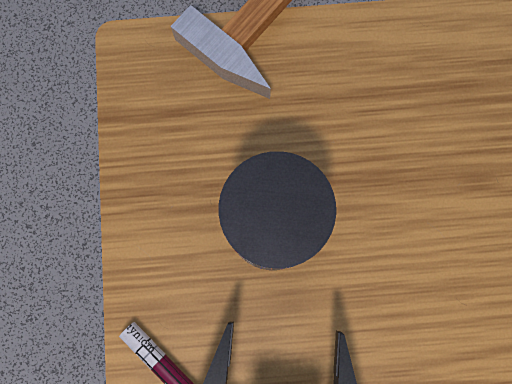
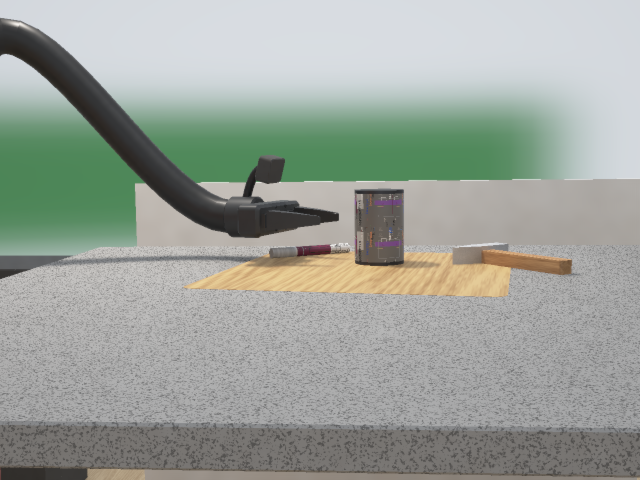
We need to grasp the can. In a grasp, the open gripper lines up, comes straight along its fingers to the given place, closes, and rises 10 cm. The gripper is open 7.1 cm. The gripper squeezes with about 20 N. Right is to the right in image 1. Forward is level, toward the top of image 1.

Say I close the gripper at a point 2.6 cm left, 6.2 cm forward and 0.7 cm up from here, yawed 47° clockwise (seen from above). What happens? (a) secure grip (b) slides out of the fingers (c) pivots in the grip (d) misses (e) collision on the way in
b

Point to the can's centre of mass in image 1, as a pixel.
[274, 218]
